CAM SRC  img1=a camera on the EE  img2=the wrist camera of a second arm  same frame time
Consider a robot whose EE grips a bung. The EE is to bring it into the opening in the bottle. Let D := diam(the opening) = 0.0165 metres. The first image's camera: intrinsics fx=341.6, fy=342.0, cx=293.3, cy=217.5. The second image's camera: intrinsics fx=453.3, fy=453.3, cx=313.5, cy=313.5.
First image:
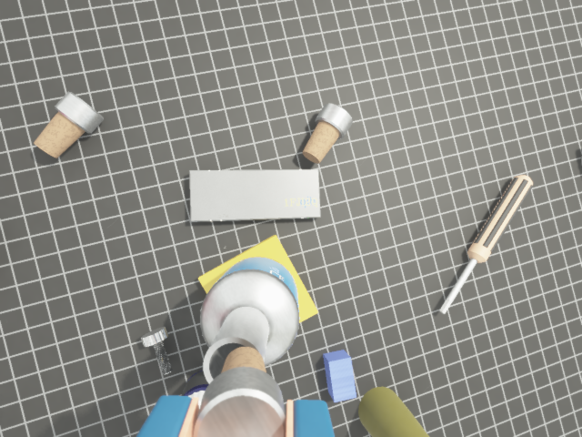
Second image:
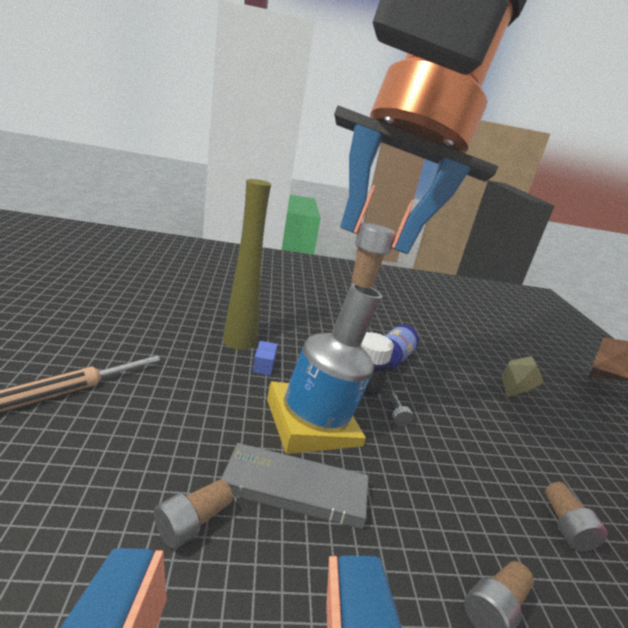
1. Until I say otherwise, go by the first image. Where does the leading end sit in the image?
[244, 366]
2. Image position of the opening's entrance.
[232, 366]
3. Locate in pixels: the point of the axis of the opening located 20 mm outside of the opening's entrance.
[221, 399]
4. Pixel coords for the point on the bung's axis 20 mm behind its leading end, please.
[242, 399]
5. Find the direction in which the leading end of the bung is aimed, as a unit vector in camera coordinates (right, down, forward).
[-0.12, -0.04, 0.99]
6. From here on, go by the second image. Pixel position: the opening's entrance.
[366, 290]
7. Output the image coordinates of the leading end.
[362, 283]
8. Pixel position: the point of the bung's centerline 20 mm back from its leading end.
[370, 252]
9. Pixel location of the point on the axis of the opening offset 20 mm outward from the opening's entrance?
[379, 261]
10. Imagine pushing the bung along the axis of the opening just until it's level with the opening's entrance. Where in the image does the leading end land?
[360, 288]
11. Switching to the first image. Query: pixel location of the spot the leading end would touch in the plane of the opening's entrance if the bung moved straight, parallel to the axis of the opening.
[245, 361]
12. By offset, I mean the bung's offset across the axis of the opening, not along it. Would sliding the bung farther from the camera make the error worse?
No
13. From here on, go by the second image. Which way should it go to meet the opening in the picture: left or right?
Right
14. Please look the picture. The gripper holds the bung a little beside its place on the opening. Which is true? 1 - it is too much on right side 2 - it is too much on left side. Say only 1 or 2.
2
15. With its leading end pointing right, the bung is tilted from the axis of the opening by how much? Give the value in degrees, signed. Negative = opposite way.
7
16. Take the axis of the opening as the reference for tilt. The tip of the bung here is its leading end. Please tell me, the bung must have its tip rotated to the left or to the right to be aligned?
To the left.
